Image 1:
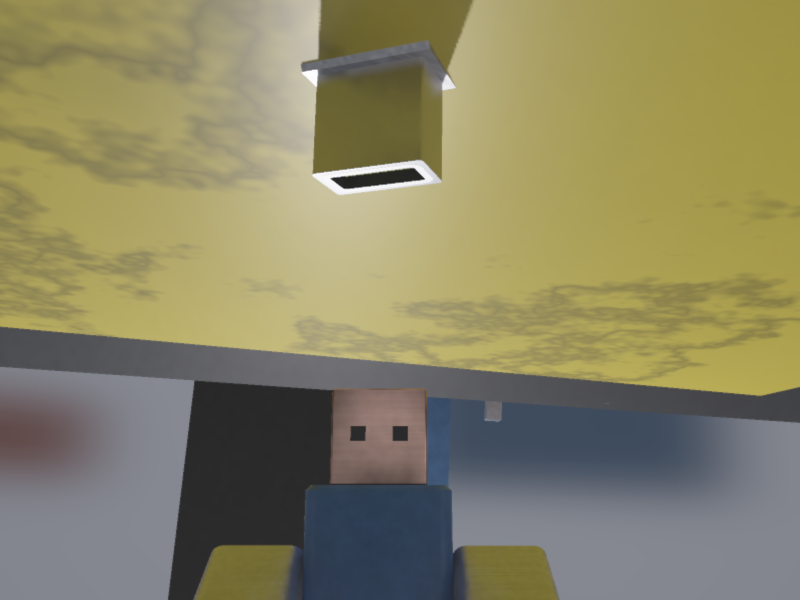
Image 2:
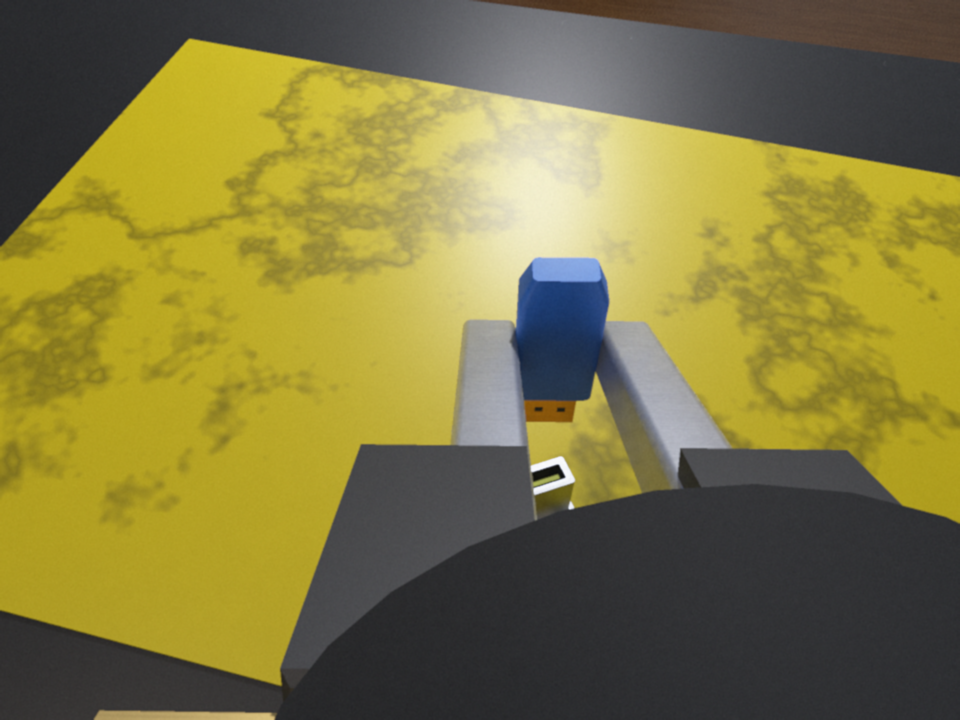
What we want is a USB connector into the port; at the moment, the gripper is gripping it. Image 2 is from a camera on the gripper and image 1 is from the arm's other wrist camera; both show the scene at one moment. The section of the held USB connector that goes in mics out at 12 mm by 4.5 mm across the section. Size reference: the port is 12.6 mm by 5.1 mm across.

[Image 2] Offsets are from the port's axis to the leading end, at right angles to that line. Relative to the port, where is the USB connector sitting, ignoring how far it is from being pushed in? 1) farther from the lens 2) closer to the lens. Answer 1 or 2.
2
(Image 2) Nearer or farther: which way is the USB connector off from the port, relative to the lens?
Nearer
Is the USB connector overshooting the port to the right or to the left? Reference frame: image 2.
left
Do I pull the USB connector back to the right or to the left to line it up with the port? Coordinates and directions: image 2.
right
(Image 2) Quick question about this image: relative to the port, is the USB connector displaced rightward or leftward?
It's displaced leftward.
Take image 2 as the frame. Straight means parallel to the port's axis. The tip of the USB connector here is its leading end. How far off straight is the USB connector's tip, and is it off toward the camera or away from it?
4°, away from the camera
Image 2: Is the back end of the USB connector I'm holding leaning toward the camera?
Yes.
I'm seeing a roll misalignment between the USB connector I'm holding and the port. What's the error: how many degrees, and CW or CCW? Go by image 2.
21° CW
